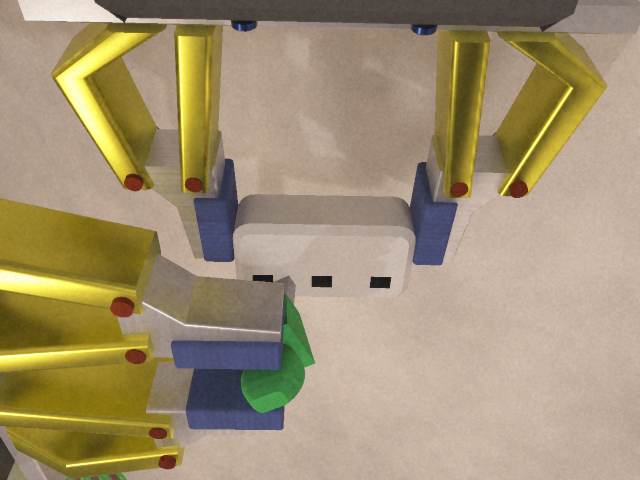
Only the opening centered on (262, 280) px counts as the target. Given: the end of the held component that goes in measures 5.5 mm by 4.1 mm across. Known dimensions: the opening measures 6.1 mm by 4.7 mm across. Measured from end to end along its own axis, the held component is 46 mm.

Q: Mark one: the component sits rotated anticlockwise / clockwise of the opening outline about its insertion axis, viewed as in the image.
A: anticlockwise

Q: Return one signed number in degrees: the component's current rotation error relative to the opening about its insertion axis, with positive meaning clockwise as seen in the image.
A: -29

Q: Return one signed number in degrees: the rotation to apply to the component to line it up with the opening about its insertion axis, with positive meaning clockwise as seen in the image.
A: 29

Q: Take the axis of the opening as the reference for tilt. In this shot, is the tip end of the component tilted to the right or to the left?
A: It's tilted to the right.

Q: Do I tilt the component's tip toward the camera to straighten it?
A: Yes.

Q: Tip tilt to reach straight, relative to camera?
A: 9° toward the camera.

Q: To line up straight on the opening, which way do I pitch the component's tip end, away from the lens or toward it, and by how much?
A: Toward the lens, 9°

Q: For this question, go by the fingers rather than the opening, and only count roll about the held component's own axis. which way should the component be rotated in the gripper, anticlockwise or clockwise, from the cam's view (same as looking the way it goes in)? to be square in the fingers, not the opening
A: clockwise

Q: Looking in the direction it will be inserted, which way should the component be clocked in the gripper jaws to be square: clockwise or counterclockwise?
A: Clockwise

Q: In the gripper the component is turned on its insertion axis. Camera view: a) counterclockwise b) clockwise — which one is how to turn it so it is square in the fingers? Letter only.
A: b

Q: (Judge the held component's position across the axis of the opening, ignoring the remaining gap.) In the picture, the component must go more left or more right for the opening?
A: More left
